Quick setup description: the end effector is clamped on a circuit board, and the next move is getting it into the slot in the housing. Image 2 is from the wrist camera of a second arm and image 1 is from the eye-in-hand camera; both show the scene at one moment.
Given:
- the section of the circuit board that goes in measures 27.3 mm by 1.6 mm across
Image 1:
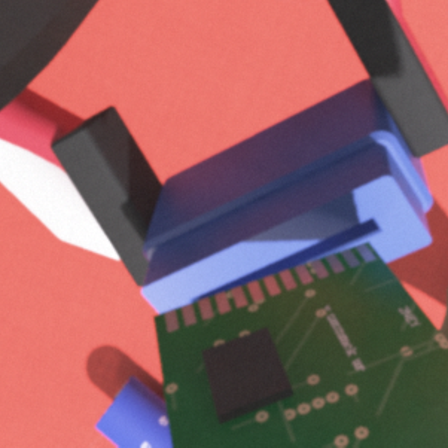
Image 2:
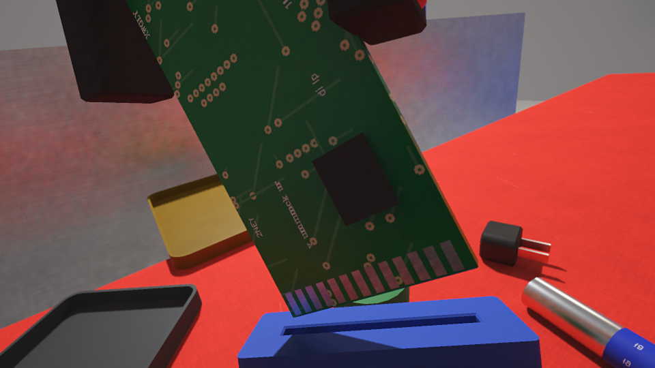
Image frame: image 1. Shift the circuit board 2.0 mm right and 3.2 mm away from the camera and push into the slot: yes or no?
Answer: No. Swing the circuit board's back end 17° left and 12° away from the camera, pivoting on its leading end. Twist it 21° counterclockwise, as seen from its back end. Then make that move, and slide it straight in.

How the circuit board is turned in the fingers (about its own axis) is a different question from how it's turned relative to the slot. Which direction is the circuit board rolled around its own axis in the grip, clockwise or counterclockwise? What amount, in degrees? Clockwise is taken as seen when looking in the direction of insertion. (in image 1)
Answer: 2° counterclockwise
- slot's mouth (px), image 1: (282, 266)
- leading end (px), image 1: (265, 281)
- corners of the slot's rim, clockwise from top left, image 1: (190, 300), (372, 219), (380, 230), (198, 310)
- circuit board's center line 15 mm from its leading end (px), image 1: (303, 365)
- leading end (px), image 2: (373, 294)
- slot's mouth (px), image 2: (377, 324)
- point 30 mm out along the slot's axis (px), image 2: (352, 115)
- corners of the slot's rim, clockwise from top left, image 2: (285, 326), (475, 313), (480, 321), (282, 334)
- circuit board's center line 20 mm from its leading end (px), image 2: (302, 159)
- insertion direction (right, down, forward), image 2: [0.12, 0.99, 0.04]
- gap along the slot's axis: 6.1 mm
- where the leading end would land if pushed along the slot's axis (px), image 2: (378, 339)
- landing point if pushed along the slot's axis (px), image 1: (268, 247)

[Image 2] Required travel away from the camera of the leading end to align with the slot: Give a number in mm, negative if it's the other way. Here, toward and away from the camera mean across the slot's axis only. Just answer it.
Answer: 3.7

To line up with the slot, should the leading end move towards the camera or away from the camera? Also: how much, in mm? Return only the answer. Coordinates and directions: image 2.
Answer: 3.7 mm away
